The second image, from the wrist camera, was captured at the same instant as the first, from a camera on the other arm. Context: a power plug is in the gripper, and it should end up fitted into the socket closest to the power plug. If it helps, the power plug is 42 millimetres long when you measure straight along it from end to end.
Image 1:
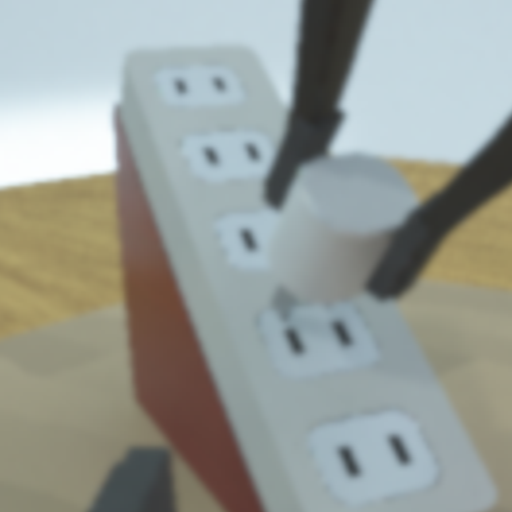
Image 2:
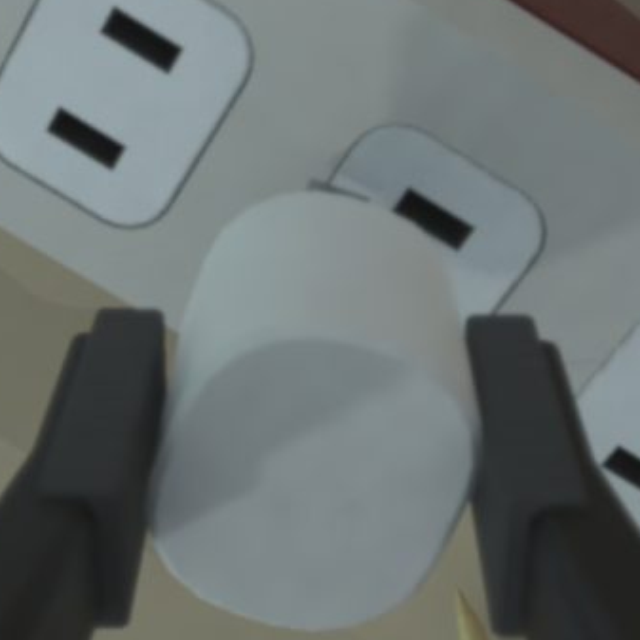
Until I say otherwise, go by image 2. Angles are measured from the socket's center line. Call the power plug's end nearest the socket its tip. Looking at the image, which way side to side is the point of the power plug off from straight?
Left

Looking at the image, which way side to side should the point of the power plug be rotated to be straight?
Right

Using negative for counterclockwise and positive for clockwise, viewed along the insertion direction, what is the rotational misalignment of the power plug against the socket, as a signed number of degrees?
-11°

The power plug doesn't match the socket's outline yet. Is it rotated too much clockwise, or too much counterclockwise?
It's rotated too much counterclockwise.

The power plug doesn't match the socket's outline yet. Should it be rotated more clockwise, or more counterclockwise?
It should be rotated more clockwise.

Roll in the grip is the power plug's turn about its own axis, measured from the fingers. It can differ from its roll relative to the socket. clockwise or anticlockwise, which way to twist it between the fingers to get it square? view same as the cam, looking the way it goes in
anticlockwise

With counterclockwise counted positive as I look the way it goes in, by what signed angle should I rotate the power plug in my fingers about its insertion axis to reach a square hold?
19°

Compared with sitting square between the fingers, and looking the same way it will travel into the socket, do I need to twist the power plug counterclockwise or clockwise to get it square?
counterclockwise

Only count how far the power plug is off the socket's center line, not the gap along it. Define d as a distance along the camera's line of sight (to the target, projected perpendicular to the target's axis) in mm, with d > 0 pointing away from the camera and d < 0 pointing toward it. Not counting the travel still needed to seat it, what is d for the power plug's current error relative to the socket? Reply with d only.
-0.8

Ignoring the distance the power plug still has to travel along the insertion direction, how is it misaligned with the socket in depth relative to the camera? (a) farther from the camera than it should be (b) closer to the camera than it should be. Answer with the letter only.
b

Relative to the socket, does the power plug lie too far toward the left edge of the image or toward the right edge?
It lies too far toward the left edge.

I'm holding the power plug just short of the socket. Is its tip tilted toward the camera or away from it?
Away from the camera.

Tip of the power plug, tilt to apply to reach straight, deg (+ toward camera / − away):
2°
